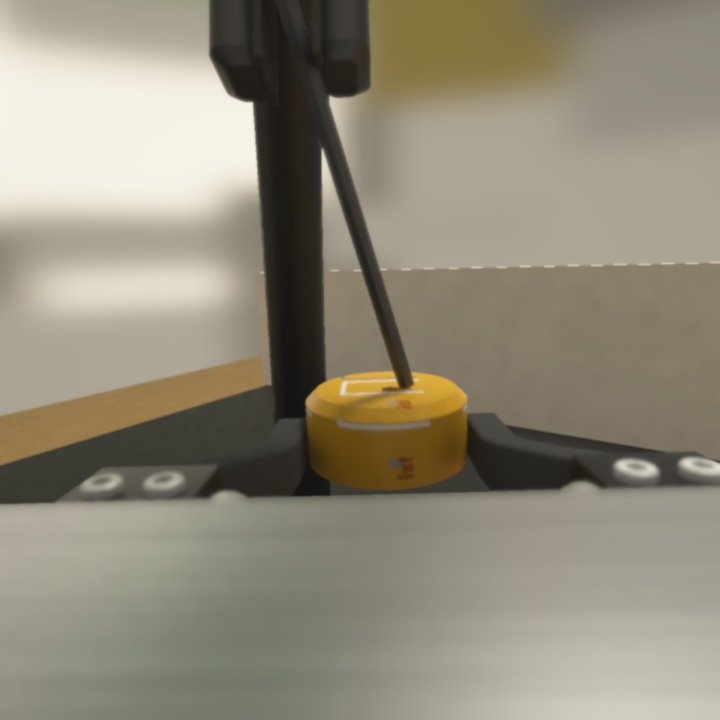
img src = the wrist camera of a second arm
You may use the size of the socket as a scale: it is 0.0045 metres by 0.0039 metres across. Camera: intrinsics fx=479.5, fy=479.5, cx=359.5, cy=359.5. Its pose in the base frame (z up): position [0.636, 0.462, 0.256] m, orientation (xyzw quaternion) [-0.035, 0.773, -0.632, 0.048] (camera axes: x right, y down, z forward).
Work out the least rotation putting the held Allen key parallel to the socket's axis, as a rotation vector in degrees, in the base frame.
[14, -14, 0]

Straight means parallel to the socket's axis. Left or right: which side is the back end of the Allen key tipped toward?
Left

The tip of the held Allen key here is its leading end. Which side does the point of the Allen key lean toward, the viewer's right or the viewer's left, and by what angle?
The viewer's right, 14°

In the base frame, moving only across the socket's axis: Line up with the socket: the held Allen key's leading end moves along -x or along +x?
+x

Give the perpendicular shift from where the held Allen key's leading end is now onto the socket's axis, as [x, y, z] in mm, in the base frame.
[3.6, 0.4, 0.0]

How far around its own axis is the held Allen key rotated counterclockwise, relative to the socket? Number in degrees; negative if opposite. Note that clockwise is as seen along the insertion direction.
0

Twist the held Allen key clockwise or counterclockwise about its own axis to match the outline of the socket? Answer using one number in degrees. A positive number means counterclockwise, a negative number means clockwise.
0

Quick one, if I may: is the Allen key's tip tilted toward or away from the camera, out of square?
Away

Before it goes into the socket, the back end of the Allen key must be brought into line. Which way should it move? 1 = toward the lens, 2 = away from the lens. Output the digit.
2
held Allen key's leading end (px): x=406, y=385
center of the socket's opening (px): x=390, y=389
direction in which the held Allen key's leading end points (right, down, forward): [0.30, 0.87, 0.39]

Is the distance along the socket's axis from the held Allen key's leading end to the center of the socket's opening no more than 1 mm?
yes
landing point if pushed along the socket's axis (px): x=406, y=388
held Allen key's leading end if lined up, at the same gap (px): x=390, y=385
